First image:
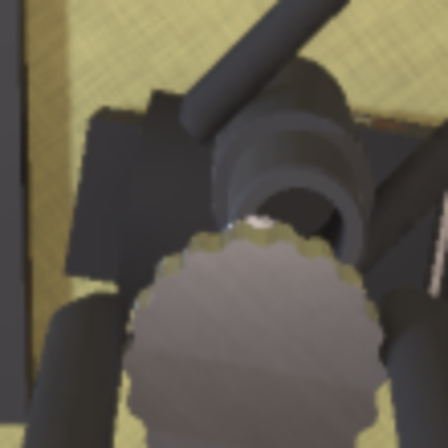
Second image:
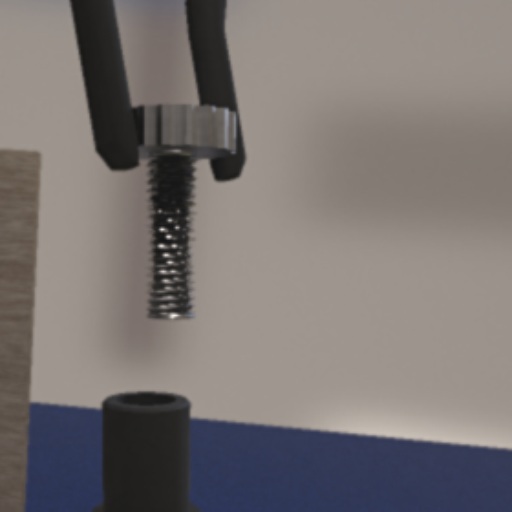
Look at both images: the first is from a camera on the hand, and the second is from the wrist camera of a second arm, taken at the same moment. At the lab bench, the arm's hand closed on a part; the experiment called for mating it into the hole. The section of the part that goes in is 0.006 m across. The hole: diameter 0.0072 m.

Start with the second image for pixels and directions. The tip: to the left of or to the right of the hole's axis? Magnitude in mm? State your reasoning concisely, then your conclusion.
Tip at (170, 317), hole at (146, 399)
Gap along the axis ≈ 9.5 mm
Pushed straight in, it lands at (170, 396)
Its miss has a component of 23.9 px right
Scale that way ≈ 8.39 px/mm
Offset = 23.9 / 8.39 = 2.8 mm
Answer: 2.8 mm right
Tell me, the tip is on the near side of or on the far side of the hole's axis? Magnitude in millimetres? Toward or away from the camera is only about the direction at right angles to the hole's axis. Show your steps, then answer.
The second image: tip at (170, 317), hole at (146, 399)
The first image: tip at (253, 258), hole at (297, 235)
Let g be the gap along the axis, d the offset away from the second image's camera, and s the offset to the right in the second image
s ≈ 2.8 mm
In the second image it looks 9.7 mm out along the axis: 0.98 g + 0.2 d = 9.7
In the first image it looks -3.1 mm across the axis (right is positive): -0.8 d - 0.6 s = -3.1
Solving: g = 9.5 mm, d = 1.8 mm
Answer: 1.8 mm to the far side
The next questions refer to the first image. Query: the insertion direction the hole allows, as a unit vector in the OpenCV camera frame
[-0.02, -0.06, 1.00]
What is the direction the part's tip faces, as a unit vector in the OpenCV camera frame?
[-0.02, -0.06, 1.00]
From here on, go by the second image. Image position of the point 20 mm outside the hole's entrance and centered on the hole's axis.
(146, 226)
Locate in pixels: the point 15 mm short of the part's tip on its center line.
(171, 186)
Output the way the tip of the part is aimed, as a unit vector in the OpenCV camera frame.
[0.00, 0.98, 0.18]
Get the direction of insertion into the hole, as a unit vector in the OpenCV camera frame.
[0.00, 0.98, 0.18]
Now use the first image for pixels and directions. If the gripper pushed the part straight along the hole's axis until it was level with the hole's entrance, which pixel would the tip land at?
(253, 224)
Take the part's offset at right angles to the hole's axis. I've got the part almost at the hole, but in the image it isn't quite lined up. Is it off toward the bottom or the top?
top
